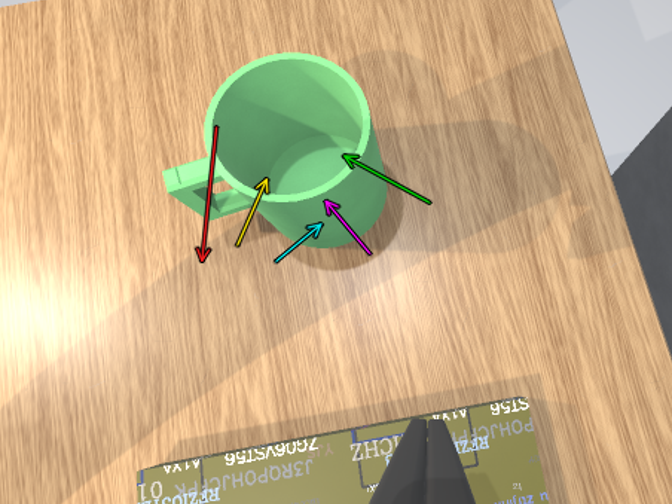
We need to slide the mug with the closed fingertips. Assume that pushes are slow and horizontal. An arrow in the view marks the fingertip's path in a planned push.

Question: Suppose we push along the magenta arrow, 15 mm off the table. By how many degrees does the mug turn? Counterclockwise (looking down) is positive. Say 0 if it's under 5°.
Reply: 0
